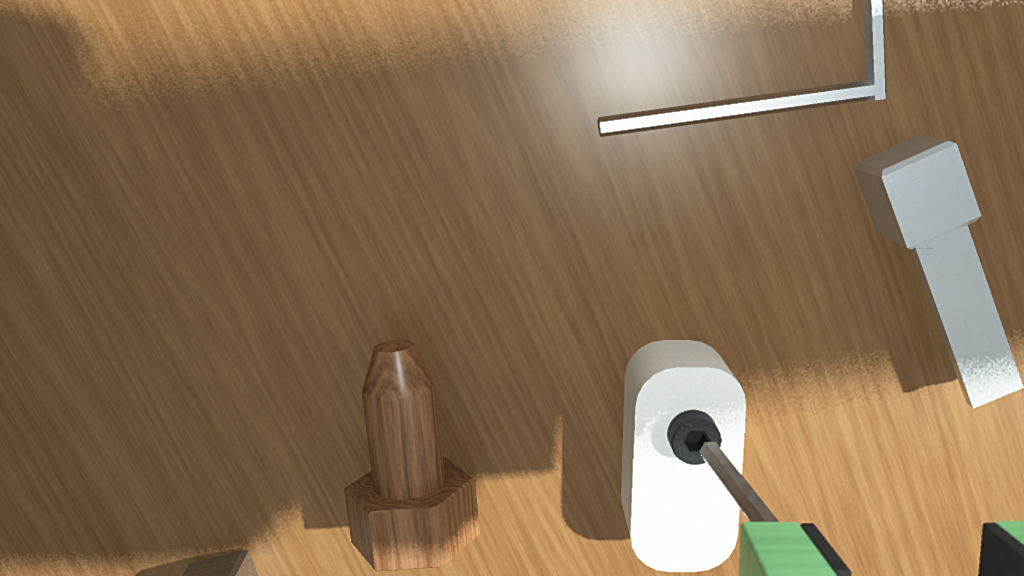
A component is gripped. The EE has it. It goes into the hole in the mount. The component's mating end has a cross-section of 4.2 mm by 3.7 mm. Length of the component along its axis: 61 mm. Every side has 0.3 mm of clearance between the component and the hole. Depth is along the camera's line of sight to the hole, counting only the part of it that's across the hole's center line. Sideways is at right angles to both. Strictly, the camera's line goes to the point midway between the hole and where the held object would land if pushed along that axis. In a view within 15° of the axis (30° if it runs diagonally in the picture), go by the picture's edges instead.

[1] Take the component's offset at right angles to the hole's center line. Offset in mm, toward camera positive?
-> 2.8 mm
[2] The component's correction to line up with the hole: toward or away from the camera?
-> Away
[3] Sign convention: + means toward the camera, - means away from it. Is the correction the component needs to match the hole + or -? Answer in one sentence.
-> The correction is -.
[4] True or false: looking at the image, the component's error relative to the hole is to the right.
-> True
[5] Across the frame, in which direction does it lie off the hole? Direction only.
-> right
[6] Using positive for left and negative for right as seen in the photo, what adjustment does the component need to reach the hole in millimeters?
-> +1.6 mm
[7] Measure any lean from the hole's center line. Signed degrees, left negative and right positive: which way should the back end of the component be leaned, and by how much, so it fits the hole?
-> -6°
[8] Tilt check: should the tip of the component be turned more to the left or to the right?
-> right
